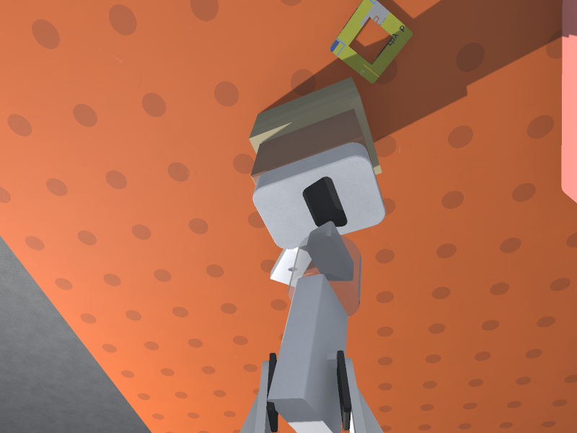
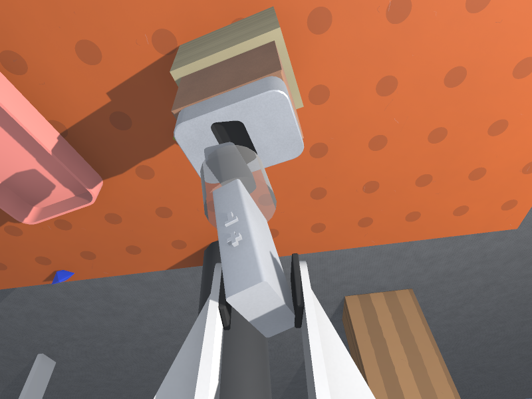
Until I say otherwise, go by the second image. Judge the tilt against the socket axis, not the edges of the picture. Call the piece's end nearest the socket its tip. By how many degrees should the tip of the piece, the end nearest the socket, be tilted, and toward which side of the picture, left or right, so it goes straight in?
8° to the right
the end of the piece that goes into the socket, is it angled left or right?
left
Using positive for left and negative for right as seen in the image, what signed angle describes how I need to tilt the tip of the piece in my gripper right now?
-8°
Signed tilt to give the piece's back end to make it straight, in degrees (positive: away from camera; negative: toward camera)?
+4°
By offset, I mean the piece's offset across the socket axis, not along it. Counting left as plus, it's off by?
2.5 mm
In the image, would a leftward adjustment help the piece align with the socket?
No
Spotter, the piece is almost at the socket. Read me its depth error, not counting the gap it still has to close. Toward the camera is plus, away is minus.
+5.5 mm
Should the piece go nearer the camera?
No
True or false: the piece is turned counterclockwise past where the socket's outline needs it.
True
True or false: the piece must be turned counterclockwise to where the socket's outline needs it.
False
